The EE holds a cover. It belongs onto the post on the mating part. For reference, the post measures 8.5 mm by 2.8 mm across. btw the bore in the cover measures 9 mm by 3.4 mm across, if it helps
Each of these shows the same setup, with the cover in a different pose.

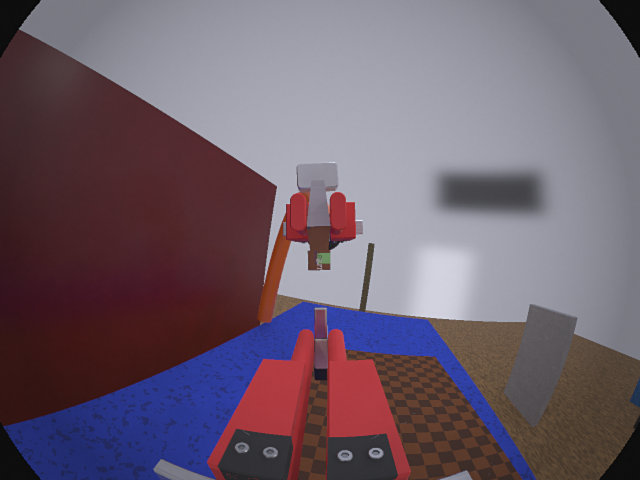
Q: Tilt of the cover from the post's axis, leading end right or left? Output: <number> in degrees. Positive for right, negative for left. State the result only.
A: 0
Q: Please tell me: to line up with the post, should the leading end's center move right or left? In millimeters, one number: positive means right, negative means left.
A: 0
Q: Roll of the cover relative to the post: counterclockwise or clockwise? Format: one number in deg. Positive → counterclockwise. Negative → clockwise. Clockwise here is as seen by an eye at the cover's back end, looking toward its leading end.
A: 0
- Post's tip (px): [320, 307]
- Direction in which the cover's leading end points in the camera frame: [0.02, 1.00, -0.04]
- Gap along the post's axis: 25 mm

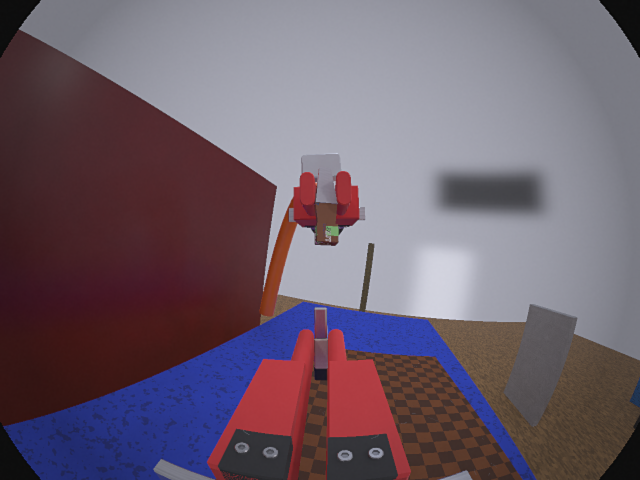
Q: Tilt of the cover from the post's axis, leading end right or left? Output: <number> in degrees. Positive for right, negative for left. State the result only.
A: 0
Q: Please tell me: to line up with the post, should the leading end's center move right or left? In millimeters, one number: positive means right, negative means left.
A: -5
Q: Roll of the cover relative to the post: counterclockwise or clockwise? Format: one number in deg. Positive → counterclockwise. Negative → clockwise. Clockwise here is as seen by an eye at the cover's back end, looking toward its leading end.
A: 14
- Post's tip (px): [320, 307]
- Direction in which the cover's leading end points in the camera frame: [0.01, 0.95, -0.30]
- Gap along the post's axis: 41 mm

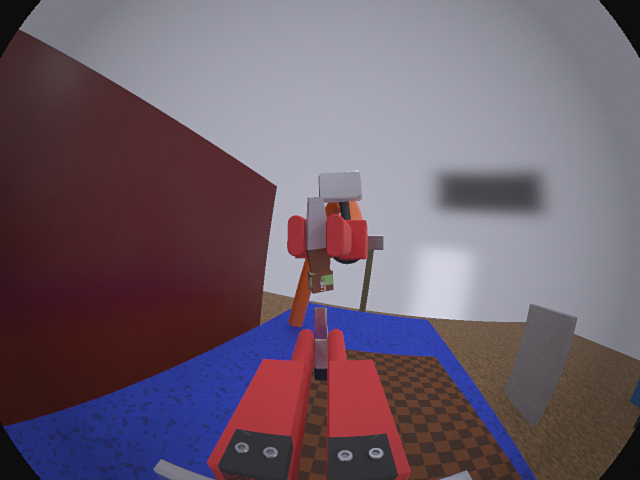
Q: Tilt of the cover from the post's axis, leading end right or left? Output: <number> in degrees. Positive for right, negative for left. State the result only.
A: 3
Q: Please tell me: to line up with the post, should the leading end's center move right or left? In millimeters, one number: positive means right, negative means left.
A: -1
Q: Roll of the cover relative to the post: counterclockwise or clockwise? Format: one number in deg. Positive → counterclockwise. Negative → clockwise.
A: 20
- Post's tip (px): [320, 307]
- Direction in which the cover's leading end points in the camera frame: [0.06, 0.98, 0.18]
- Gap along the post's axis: 12 mm

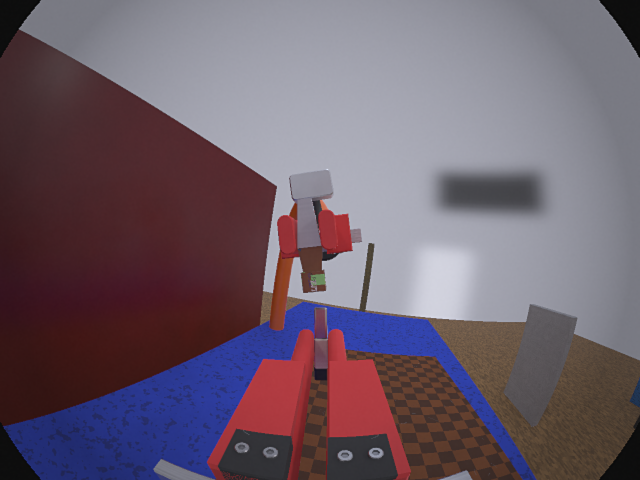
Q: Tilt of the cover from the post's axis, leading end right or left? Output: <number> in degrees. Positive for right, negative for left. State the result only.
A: 5
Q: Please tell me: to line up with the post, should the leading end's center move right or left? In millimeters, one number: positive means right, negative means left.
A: 3
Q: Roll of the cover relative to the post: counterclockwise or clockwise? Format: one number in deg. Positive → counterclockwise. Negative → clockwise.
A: -2
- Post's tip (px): [320, 307]
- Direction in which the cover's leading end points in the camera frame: [0.11, 0.99, -0.05]
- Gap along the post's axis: 12 mm

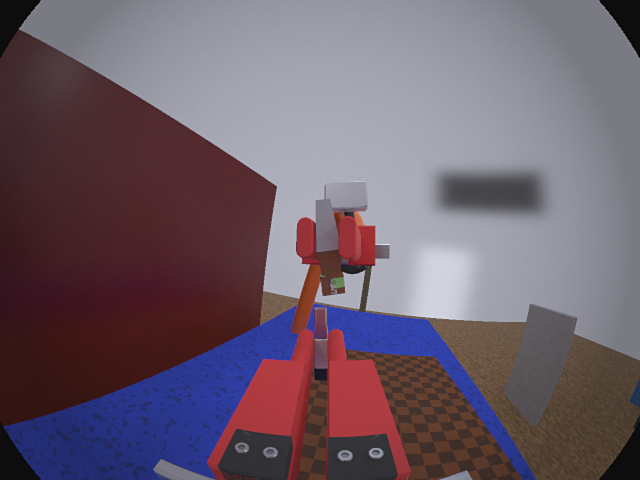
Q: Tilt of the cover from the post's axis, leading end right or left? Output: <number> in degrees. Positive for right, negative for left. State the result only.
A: 5
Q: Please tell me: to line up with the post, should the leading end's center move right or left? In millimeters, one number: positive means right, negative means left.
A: -8
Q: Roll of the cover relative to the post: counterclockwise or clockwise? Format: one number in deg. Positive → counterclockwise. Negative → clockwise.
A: 5
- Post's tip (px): [320, 307]
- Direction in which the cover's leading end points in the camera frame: [0.12, 0.99, 0.12]
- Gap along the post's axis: 11 mm

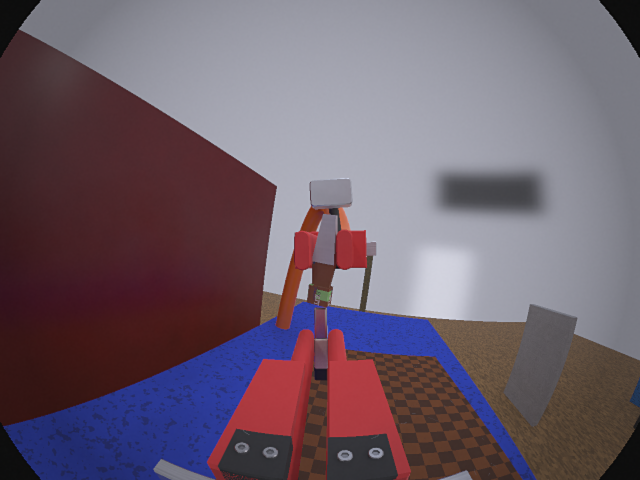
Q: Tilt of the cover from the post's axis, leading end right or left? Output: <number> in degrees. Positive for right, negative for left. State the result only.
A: -8
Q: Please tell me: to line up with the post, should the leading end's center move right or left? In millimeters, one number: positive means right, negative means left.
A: 1
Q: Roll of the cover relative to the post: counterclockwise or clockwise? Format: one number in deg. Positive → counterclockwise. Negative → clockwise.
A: -20
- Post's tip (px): [320, 307]
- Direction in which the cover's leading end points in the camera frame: [-0.13, 0.99, 0.07]
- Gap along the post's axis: 3 mm
